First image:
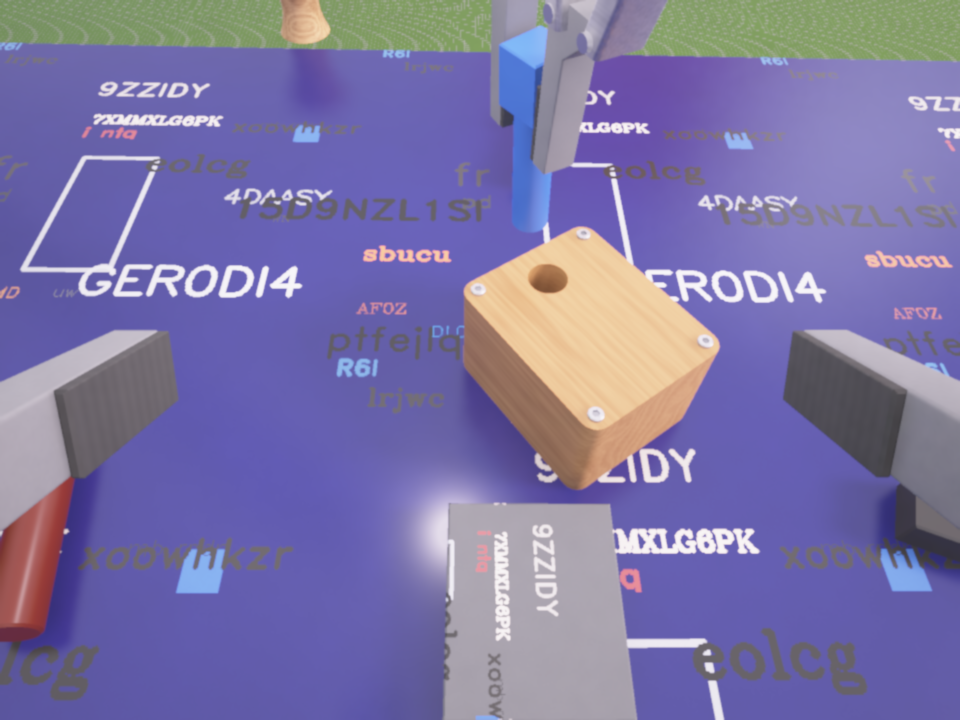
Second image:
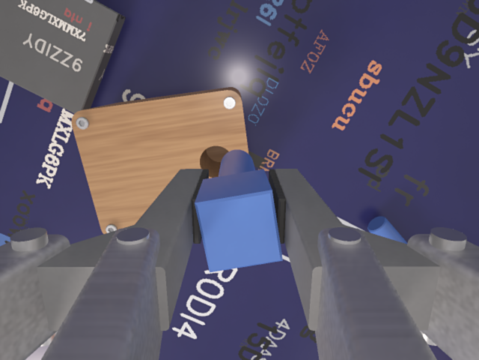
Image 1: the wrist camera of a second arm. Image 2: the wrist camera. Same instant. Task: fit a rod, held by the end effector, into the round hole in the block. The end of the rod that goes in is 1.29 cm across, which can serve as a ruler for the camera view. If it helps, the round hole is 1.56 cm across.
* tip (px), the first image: [529, 221]
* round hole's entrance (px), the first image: [547, 278]
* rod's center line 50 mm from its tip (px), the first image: [535, 97]
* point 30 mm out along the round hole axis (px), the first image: [557, 219]
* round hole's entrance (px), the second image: [216, 162]
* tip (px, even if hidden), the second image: [237, 165]
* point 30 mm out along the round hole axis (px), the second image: [211, 181]
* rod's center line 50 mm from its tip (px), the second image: [238, 207]
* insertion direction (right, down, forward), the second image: [0.00, -0.30, 0.96]
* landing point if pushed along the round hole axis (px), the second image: [237, 152]
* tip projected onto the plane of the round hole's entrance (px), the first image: [524, 265]
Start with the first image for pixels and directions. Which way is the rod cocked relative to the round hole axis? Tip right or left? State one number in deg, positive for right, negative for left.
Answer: 3
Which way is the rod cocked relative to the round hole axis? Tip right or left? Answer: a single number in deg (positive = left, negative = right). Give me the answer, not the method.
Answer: -3
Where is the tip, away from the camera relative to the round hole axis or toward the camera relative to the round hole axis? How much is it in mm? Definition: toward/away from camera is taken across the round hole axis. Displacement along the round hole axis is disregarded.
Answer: away, 5.1 mm
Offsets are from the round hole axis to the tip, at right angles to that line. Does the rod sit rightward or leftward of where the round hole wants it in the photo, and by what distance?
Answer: Leftward, 9.5 mm
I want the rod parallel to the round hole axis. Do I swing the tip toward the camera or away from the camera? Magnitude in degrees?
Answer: toward, 1°
